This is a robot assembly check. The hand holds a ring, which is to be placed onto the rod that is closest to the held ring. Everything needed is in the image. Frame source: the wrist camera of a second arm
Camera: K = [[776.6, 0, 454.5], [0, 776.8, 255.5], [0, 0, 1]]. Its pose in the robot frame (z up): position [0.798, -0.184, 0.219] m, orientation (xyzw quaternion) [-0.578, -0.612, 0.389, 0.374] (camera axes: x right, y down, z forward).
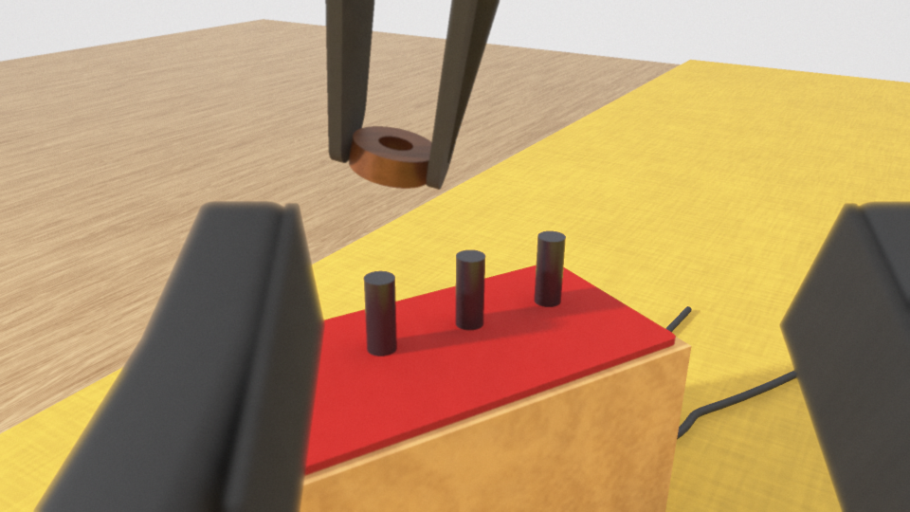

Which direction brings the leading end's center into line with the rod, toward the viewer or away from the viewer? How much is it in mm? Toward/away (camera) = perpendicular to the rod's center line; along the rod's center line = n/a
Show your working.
Leading end at (390, 169), rod at (379, 277)
Gap along the axis ≈ 34.9 mm
Pushed straight on, it lands at (393, 271)
Its miss has a component of 5.4 px away from the viewer
Scale that way ≈ 1.35 px/mm
Offset = 5.4 / 1.35 = 4.0 mm
Answer: Toward, 4.0 mm
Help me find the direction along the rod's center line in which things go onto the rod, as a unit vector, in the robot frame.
[0.00, 0.00, -1.00]
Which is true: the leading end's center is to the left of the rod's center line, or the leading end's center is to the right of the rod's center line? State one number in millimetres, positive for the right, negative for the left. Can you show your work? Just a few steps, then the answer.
Leading end at (390, 169), rod at (379, 277)
Gap along the axis ≈ 34.9 mm
Pushed straight on, it lands at (393, 271)
Its miss has a component of 14.3 px to the right
Scale that way ≈ 3.1 px/mm
Offset = 14.3 / 3.1 = 4.6 mm
Answer: 4.6
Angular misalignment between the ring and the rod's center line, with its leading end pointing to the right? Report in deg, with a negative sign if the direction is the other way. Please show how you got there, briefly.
Leading end at (390, 169)
10 mm back along its center line: (396, 139)
If it were straight, that would be at (390, 137)
The difference has a component of 6.5 px to the right
At about 3.32 px/mm, that's 6.5 / 3.32 = 2.0 mm
Its top leans asin(2.0 / 10) = 12° that way, so its leading end points to the left
Answer: -12
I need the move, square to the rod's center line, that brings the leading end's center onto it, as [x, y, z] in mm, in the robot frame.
[4.6, -4.0, 0.0]
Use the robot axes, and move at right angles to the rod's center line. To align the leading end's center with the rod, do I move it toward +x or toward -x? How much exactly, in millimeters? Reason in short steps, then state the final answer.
Move to the right ≈ -4.6 mm, along [-0.15, 0.99, 0.00]
Move away from the viewer ≈ -4.0 mm, along [-0.99, -0.15, 0.00]
x: -4.6 × -0.15 + -4.0 × -0.99 = 4.6 mm
Answer: +x, 4.6 mm
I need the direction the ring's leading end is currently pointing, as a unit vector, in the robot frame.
[-0.07, -0.21, -0.98]
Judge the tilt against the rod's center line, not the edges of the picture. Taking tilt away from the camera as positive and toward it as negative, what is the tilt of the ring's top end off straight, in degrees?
-6°
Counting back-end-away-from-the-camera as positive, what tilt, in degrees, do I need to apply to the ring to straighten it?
6 degrees
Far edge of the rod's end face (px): (379, 270)
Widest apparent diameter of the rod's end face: 32 px
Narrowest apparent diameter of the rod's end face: 14 px
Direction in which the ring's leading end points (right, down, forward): [-0.21, 0.85, 0.48]
